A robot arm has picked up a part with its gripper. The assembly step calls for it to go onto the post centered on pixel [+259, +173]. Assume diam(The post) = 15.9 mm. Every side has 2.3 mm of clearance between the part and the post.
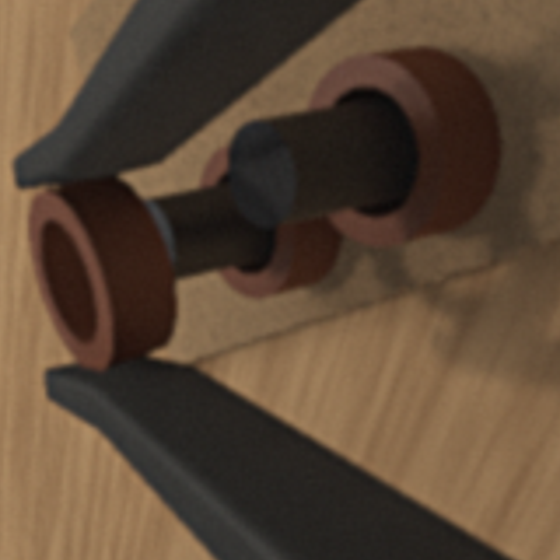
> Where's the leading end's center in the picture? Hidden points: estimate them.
[129, 261]
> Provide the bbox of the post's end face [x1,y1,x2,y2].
[227, 119, 295, 227]
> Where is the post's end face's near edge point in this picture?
[293, 164]
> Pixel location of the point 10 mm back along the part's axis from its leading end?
[74, 279]
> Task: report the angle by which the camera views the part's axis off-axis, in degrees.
66
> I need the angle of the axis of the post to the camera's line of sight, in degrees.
54
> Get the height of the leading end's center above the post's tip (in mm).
13
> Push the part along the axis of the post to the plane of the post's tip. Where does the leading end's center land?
[199, 246]
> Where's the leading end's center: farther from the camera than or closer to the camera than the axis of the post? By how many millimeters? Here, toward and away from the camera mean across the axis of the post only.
20 mm farther
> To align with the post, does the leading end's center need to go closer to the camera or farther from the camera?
closer
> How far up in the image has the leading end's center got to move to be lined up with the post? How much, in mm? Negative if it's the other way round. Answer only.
9
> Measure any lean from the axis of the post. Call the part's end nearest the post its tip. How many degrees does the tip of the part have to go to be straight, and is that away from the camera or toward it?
4°, away from the camera
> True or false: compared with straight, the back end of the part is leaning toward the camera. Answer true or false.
false
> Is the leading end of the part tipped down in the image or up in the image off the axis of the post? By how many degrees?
5° up
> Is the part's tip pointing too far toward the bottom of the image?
No
